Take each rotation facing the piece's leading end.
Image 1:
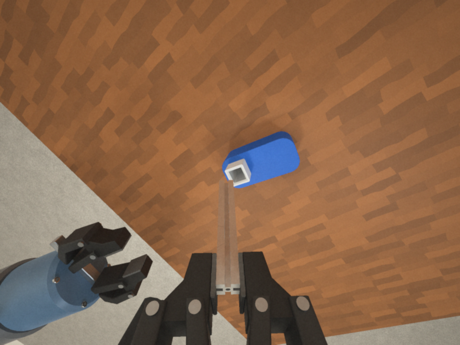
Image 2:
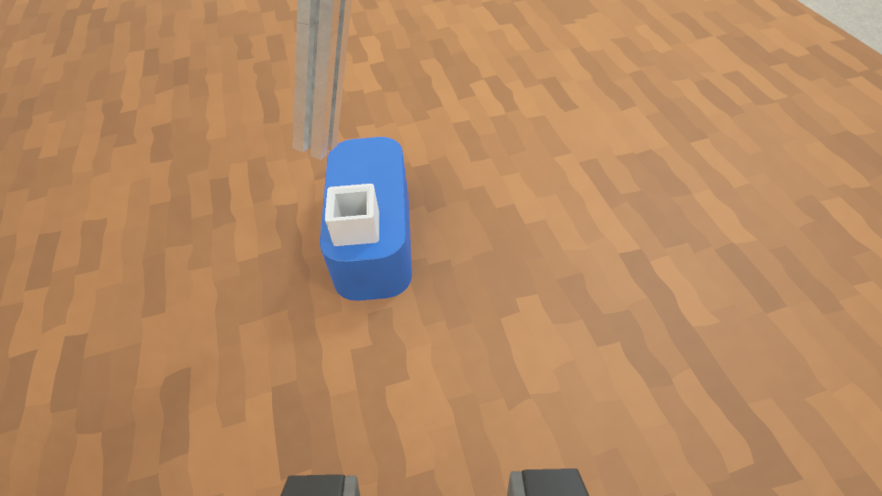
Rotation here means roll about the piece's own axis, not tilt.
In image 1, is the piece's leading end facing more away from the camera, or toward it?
Away
